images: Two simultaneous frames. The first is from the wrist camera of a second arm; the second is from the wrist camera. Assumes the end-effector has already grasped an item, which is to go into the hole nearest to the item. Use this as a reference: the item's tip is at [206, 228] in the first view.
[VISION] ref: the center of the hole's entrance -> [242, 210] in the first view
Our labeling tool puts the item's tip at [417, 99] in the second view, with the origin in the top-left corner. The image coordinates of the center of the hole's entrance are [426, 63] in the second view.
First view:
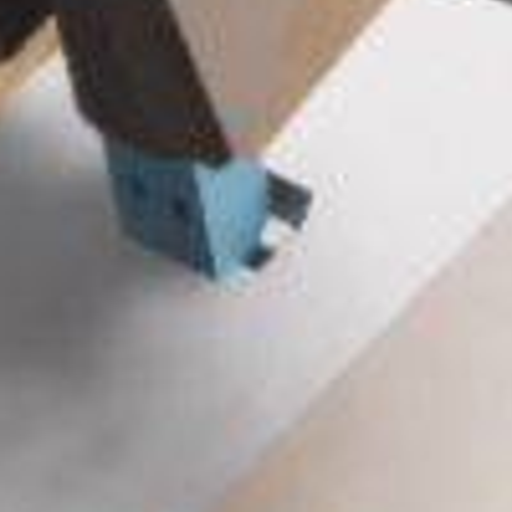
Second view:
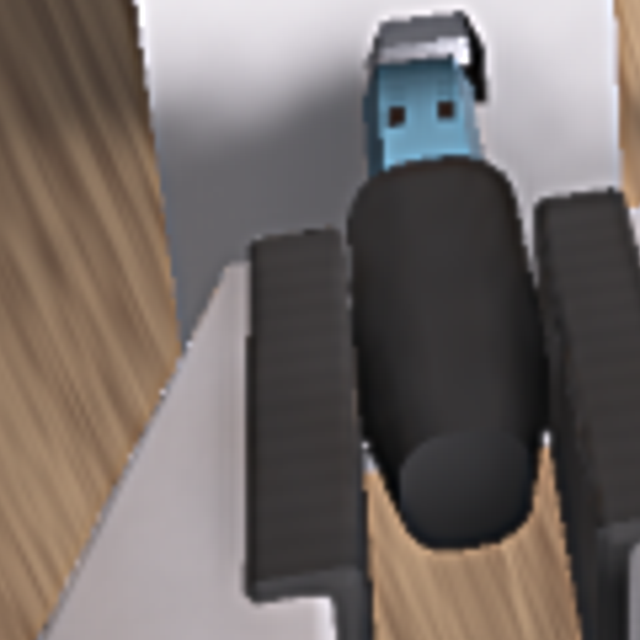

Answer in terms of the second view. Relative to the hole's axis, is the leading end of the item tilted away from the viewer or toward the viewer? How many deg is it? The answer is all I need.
0°
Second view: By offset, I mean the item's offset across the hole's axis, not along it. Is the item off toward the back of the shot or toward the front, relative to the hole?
Toward the back
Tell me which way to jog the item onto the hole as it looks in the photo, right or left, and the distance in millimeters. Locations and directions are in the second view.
Right, 1.0 millimeters
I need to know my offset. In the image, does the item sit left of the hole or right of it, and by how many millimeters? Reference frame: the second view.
Left of it, 1.0 mm
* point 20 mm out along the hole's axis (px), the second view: [459, 298]
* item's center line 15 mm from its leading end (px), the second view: [438, 270]
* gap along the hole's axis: 0.0002 m
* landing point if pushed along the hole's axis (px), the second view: [417, 98]
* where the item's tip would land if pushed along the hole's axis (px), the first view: [206, 230]
